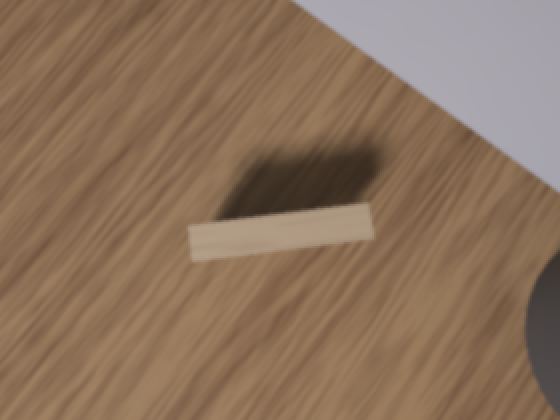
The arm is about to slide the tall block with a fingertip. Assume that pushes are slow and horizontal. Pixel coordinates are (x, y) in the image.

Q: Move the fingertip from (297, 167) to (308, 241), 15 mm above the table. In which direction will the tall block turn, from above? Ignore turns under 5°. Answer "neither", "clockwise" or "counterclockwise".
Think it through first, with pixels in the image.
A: In the image, it goes mostly down.
The center of mass is at (274, 236). Projected to the push's height, it's at (270, 238).
The push's line passes right of the center of mass.
Pushing down, right of the center of mass, turns it clockwise.
Answer: clockwise
